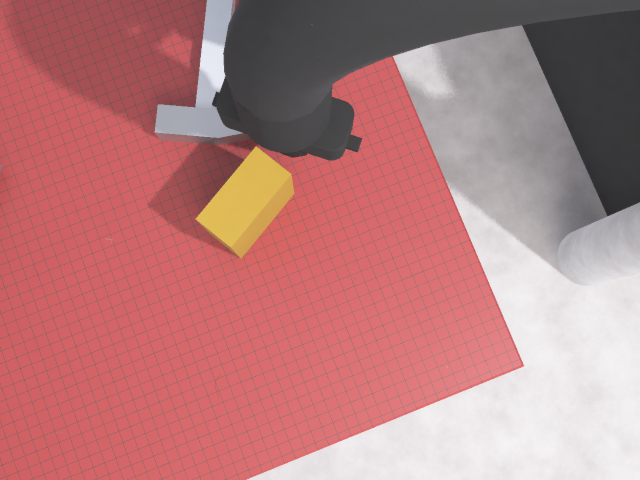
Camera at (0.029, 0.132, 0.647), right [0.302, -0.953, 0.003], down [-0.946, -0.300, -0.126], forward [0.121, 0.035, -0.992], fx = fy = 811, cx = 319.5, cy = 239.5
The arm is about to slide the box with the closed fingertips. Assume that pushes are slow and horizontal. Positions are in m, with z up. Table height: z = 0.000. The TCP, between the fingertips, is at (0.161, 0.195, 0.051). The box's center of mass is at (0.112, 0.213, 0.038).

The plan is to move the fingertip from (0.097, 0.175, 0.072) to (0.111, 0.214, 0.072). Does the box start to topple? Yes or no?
Yes
